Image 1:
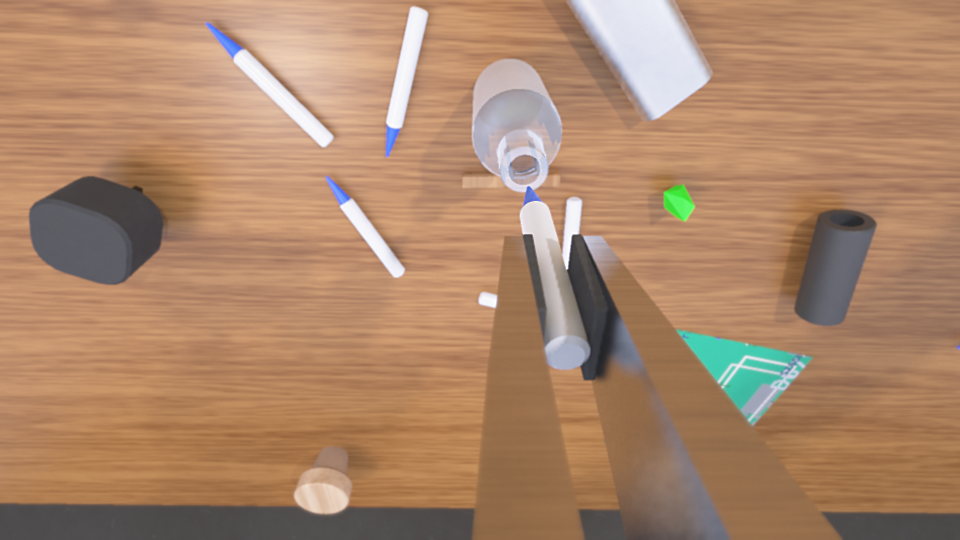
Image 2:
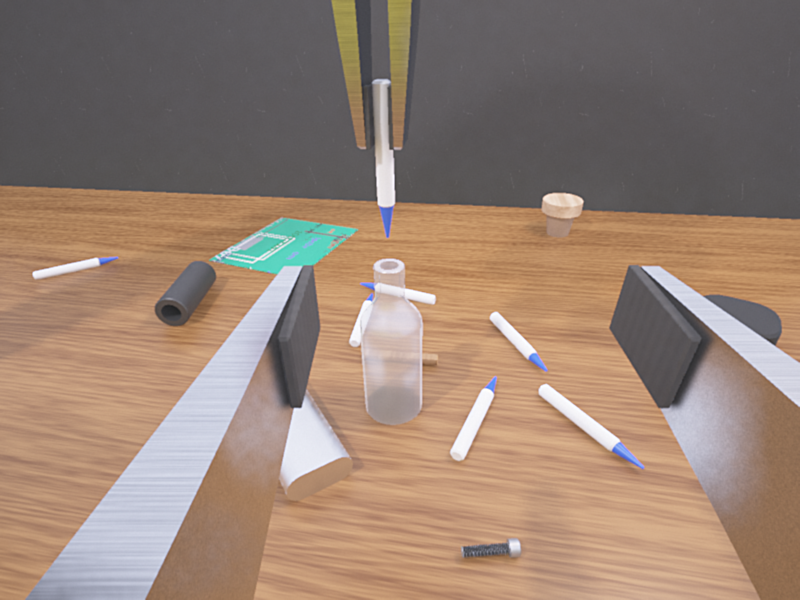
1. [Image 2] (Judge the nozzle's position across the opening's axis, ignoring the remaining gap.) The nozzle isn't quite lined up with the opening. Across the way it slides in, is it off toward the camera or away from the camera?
toward
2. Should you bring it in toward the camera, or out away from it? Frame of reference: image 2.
Out away from it
